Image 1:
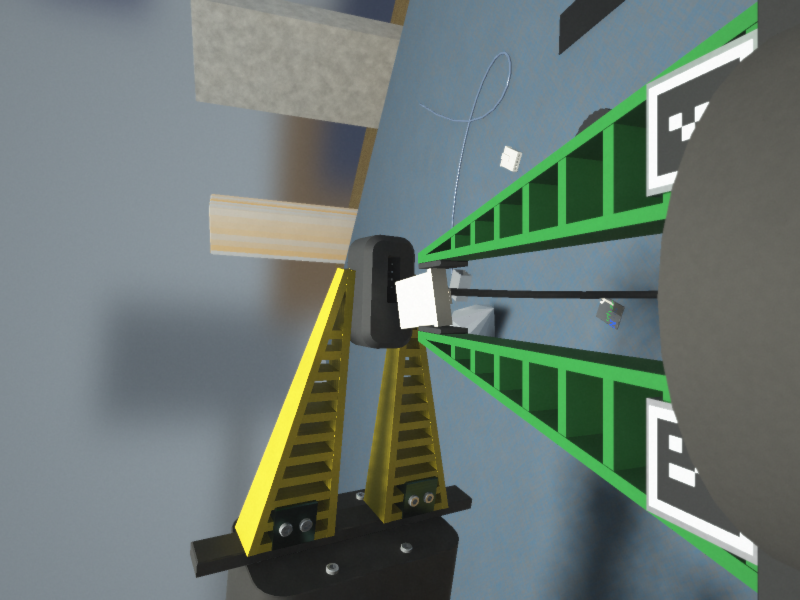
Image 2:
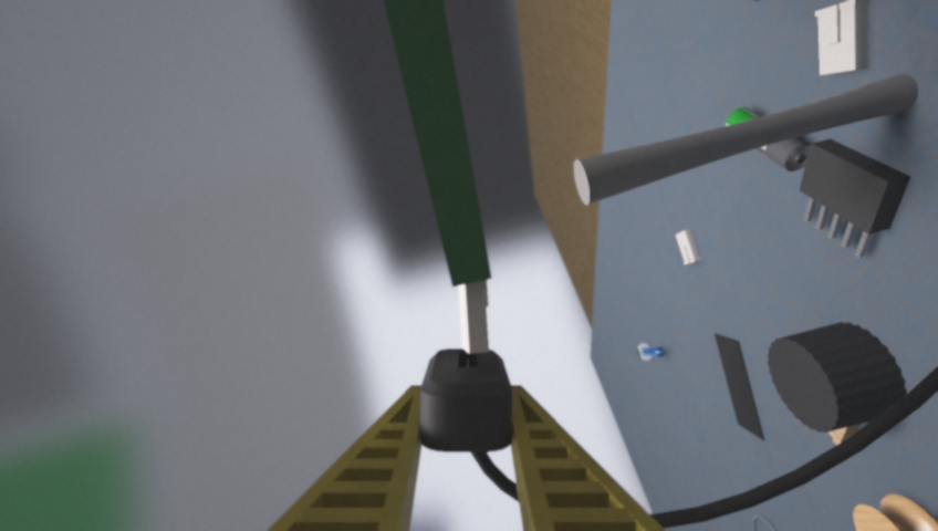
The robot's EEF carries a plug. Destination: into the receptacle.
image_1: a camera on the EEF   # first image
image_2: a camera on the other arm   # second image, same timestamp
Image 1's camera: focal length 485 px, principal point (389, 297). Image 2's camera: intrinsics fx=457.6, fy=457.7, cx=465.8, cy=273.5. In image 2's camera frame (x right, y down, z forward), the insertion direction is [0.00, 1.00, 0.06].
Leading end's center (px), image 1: (404, 304)
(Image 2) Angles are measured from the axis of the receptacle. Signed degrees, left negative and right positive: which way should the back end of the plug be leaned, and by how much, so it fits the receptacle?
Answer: +4°
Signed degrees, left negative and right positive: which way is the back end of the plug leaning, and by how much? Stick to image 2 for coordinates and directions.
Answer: -4°
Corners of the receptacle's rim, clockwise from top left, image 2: (458, 352), (476, 352), (478, 367), (457, 367)
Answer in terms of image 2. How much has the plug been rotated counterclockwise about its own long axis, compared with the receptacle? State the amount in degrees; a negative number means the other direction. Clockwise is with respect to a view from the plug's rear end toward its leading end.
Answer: +6
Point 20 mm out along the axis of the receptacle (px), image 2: (467, 291)
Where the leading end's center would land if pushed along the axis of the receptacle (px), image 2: (475, 367)
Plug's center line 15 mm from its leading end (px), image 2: (471, 295)
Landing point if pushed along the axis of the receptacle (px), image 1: (397, 304)
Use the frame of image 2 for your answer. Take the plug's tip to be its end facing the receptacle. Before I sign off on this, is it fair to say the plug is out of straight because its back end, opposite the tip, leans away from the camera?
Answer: Yes
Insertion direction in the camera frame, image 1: [-0.52, -0.01, 0.86]
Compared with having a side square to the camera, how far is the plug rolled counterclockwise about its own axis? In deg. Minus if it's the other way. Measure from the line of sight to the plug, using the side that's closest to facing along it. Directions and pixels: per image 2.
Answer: +6
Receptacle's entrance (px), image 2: (467, 359)
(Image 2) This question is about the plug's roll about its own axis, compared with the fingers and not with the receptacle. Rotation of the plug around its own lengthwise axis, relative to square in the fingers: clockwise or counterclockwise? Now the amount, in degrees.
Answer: Counterclockwise, 4°
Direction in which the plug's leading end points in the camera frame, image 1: [-0.46, 0.12, 0.88]
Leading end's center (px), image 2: (475, 350)
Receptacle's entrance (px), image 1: (393, 279)
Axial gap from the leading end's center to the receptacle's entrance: 4.8 mm
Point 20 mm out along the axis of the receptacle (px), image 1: (423, 278)
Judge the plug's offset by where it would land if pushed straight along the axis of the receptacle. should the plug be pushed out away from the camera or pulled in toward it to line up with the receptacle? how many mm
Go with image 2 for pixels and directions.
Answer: pushed out away from the camera, 9.7 mm
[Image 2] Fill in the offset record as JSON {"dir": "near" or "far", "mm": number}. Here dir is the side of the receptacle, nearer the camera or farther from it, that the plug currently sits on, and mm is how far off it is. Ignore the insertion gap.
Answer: {"dir": "near", "mm": 9.7}
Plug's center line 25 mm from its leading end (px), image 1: (440, 297)
